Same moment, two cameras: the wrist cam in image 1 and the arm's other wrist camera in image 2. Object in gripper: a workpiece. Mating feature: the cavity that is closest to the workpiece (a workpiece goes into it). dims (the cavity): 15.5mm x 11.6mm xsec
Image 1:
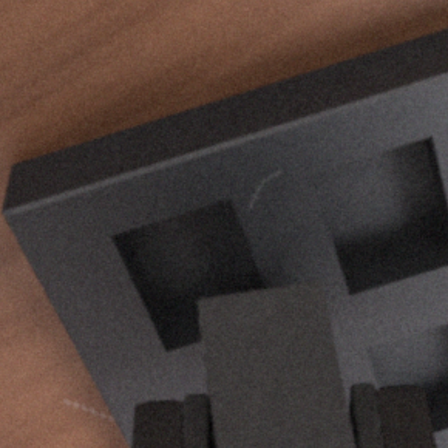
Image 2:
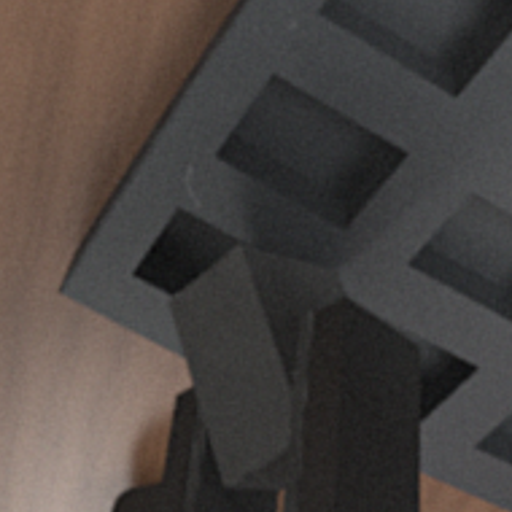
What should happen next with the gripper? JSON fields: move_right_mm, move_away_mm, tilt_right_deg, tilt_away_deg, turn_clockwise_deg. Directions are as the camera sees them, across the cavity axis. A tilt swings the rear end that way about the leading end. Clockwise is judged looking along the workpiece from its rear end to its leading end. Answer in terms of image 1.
{"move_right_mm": -5.2, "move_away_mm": -1.6, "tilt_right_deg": -1, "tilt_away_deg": -32, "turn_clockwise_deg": -13}
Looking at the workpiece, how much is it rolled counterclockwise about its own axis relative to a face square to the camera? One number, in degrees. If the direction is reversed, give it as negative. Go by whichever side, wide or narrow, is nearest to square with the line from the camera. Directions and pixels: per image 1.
-4
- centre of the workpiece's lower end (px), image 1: (257, 313)
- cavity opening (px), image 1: (197, 278)
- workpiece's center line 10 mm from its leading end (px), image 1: (275, 424)
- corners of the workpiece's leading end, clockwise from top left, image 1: (197, 298), (321, 279), (308, 325), (201, 342)
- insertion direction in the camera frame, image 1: [-0.13, -0.47, 0.87]
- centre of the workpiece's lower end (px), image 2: (254, 284)
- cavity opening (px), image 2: (217, 275)
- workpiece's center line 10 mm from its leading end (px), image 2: (283, 370)
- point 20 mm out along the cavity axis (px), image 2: (182, 412)
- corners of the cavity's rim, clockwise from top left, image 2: (178, 206), (306, 276), (252, 338), (131, 274)
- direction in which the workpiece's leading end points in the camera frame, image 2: [-0.36, -0.77, 0.53]
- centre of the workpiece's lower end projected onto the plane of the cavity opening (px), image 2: (259, 259)
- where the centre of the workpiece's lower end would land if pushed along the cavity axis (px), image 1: (252, 283)
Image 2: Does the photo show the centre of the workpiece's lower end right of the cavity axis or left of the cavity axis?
right
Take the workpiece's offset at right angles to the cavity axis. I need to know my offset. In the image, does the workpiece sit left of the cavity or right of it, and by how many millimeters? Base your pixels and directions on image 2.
Right of it, 4.0 mm
